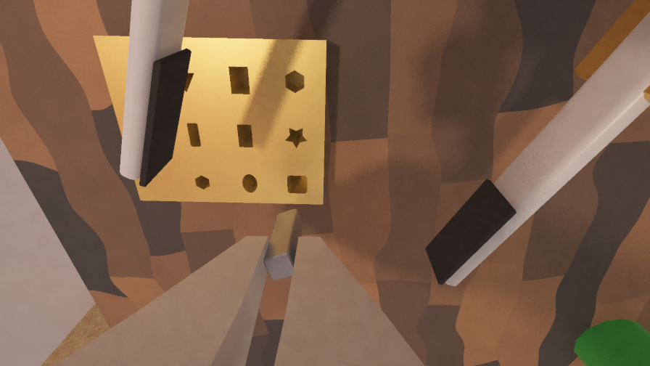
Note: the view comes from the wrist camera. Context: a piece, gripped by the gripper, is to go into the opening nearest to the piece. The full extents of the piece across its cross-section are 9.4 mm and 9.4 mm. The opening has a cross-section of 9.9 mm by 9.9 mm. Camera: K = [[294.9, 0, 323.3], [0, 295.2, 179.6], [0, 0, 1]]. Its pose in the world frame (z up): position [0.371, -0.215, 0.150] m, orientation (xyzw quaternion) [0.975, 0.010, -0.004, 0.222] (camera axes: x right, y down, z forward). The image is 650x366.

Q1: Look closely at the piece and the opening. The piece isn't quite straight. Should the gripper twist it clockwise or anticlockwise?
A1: clockwise
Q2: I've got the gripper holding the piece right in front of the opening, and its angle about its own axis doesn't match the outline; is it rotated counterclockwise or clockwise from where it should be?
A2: It's rotated 20° counterclockwise from where it should be.
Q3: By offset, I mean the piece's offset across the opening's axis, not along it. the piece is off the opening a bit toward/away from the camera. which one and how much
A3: away, 6.6 mm
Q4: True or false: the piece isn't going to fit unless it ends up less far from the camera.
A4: True
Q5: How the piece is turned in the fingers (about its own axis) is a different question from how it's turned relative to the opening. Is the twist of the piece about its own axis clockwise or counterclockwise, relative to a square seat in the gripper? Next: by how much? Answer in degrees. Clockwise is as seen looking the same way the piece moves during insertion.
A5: 20° counterclockwise
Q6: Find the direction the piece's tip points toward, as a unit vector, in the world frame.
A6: [-0.01, -0.09, -1.00]
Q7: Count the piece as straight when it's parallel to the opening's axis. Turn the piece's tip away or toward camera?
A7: toward
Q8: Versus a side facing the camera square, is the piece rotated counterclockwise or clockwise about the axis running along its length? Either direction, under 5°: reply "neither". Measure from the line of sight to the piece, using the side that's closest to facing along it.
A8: Counterclockwise
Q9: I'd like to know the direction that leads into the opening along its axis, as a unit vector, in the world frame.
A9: [0.00, 0.00, -1.00]
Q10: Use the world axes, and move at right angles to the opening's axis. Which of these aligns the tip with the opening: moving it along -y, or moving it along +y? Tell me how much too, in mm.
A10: 6.5 mm +y
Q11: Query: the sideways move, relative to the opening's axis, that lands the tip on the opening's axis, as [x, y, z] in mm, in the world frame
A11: [1.2, 6.5, 0.0]
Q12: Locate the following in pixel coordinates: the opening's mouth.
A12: (297, 184)
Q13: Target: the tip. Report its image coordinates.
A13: (290, 219)
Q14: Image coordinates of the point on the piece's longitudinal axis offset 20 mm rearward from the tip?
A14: (284, 244)
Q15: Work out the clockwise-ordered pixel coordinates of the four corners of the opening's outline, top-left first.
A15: (287, 175), (307, 175), (307, 193), (287, 193)
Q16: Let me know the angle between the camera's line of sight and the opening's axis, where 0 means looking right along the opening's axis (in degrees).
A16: 27
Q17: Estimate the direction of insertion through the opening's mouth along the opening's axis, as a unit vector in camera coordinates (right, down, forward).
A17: [0.01, -0.43, 0.90]
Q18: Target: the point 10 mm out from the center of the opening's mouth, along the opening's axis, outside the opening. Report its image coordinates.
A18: (295, 194)
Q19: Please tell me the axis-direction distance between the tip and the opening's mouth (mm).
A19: 21.9
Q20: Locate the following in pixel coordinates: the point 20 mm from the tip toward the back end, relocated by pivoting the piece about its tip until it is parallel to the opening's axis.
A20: (284, 248)
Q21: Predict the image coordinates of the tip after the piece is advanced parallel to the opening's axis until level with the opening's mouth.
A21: (295, 195)
